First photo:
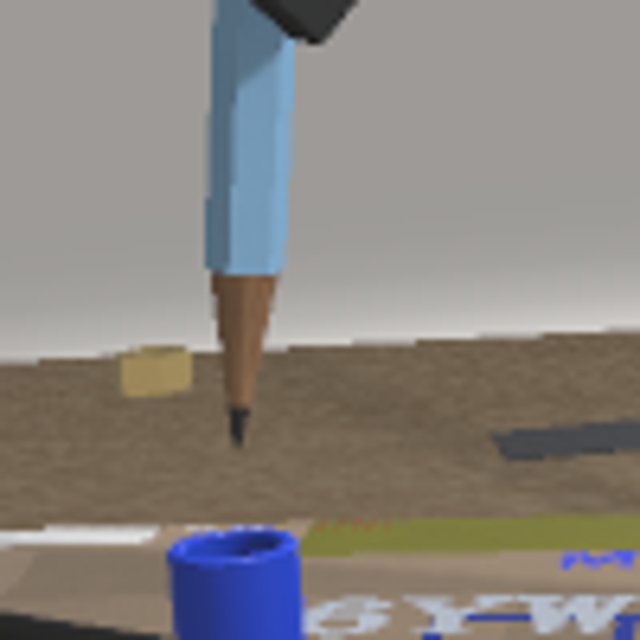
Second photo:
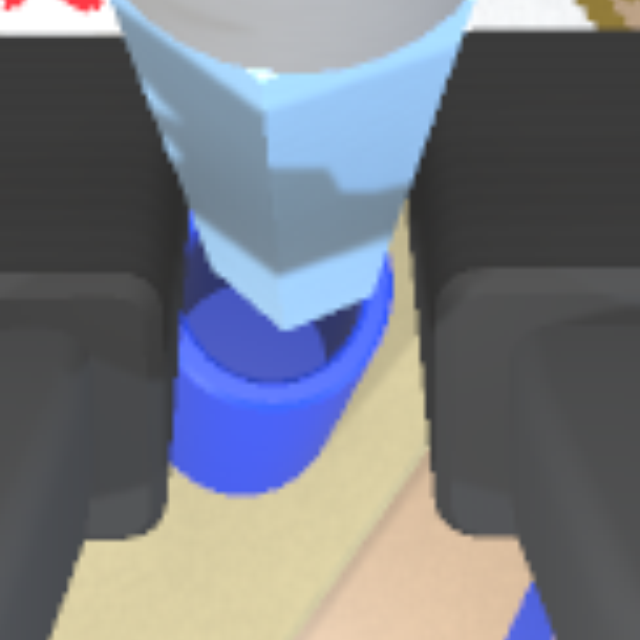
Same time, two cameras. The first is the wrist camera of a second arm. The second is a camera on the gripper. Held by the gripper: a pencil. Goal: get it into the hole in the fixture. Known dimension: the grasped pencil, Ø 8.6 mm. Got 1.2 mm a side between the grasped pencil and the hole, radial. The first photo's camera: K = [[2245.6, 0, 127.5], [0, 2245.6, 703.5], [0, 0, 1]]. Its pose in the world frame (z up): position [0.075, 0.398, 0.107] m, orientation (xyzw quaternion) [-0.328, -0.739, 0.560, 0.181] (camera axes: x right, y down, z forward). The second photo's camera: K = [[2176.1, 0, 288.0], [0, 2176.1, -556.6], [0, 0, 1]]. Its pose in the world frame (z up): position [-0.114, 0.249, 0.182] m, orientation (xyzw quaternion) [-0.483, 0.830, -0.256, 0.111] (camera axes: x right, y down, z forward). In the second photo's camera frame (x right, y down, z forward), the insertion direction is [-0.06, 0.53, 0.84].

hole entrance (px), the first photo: [231, 544]
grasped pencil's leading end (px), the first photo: [236, 446]
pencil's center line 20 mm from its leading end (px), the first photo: [244, 261]
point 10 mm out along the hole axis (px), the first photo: [224, 454]
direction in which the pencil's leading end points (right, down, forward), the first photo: [-0.02, 0.94, 0.35]
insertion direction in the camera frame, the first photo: [0.10, 0.95, 0.31]
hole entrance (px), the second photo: [272, 278]
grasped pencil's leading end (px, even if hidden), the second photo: [299, 272]
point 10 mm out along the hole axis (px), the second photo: [282, 240]
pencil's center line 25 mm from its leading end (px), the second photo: [299, 219]
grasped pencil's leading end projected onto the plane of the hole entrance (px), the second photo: [287, 309]
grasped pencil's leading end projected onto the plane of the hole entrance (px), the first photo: [244, 540]
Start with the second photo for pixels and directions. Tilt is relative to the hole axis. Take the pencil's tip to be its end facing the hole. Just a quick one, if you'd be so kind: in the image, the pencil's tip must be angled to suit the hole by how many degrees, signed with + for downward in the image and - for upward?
+6°
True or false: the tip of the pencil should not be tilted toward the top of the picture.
True
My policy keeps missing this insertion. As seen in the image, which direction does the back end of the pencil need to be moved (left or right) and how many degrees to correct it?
Right, 4 degrees
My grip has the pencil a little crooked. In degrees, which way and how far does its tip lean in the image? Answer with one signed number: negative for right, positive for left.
-4°
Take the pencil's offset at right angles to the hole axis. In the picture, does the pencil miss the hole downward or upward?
It misses downward in the picture.
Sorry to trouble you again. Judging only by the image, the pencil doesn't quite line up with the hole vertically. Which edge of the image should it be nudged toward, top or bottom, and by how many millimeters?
Top, 1.7 mm
